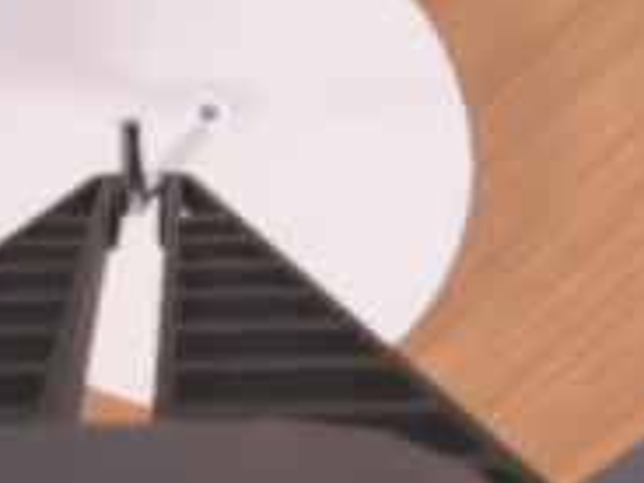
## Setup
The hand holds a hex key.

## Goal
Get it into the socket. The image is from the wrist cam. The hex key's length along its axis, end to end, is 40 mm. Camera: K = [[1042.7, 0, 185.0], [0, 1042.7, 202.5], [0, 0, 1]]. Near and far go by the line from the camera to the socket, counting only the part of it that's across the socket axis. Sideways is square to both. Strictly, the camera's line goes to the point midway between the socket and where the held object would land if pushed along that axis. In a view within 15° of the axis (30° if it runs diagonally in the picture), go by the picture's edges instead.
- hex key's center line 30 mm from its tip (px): (149, 185)
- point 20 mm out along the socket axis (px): (193, 143)
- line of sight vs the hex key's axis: 23°
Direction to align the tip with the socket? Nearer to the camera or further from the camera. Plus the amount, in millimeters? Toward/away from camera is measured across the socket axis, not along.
nearer, 1.0 mm
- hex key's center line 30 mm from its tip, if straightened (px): (174, 186)
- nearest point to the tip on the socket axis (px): (200, 127)
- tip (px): (201, 133)
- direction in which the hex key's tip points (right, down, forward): [0.29, -0.34, 0.89]
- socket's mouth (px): (208, 112)
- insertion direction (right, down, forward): [0.15, -0.35, 0.93]
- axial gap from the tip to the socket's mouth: 10.2 mm
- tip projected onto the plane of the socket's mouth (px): (208, 118)
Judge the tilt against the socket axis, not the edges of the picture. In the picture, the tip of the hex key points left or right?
right
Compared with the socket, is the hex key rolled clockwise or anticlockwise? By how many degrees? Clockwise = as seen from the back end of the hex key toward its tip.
Unclear from this view: somewhere between 12° clockwise and 30° anticlockwise. I'd look again from closer, or from another side.
